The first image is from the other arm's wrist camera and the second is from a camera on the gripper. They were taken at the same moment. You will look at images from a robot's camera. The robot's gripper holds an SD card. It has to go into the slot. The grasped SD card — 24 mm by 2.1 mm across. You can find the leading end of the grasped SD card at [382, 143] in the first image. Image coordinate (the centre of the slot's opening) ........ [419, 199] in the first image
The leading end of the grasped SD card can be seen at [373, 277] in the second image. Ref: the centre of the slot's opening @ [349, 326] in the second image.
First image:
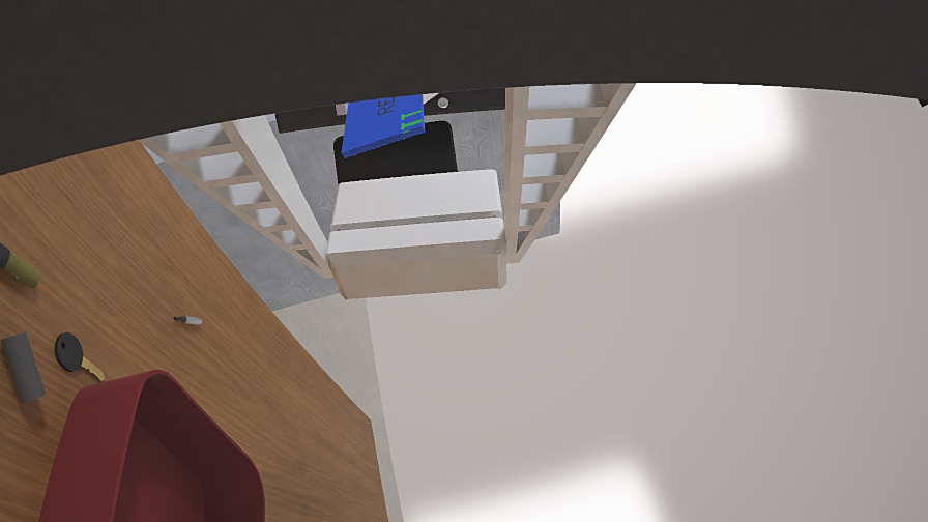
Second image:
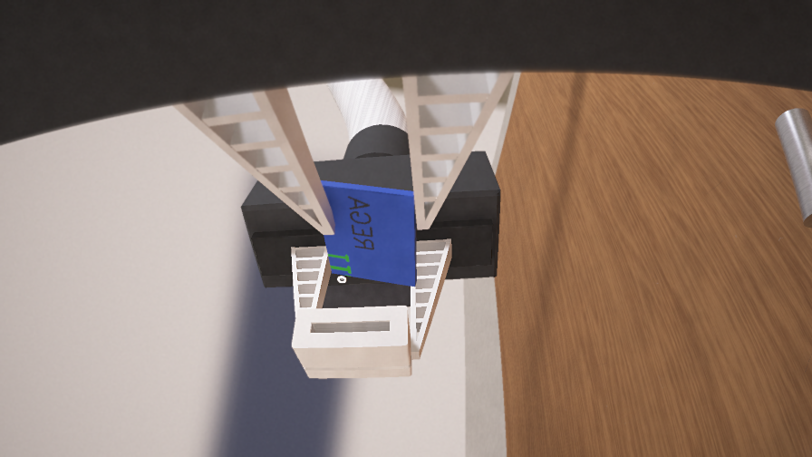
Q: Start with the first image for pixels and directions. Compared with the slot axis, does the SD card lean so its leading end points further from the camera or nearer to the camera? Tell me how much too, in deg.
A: 0.8° further
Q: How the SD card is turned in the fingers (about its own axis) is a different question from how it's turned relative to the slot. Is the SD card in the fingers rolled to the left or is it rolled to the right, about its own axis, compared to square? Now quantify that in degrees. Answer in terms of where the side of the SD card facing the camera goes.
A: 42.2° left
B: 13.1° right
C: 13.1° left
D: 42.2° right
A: C
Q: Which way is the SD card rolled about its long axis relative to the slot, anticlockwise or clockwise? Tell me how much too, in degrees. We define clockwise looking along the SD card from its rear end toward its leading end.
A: 13.1° clockwise
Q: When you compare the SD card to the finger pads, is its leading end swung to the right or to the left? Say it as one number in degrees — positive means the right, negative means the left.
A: 2.6
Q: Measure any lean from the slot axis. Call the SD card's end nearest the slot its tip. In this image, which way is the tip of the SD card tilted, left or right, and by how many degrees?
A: Right, 2.9 degrees
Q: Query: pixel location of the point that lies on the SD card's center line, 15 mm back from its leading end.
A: [383, 112]
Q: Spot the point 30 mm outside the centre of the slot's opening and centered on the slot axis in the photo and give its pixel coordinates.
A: [421, 128]
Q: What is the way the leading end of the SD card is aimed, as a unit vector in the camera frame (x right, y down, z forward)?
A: [0.09, 0.76, -0.64]
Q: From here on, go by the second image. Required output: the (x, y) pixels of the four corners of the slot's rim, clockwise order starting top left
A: [311, 323], [389, 320], [389, 330], [310, 332]
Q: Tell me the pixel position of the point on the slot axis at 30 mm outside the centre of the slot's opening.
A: [331, 267]
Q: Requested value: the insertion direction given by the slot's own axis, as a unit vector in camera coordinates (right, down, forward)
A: [0.07, 0.70, 0.71]
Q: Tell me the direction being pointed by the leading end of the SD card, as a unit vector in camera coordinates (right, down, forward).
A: [0.02, 0.72, 0.70]
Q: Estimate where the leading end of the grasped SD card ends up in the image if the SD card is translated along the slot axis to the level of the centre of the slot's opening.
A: [382, 322]
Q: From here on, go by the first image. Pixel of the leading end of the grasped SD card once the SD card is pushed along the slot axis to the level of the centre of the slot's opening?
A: [375, 200]
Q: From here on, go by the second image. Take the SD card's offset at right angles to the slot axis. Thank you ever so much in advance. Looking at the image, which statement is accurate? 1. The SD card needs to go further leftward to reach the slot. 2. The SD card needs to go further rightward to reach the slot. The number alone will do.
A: 1
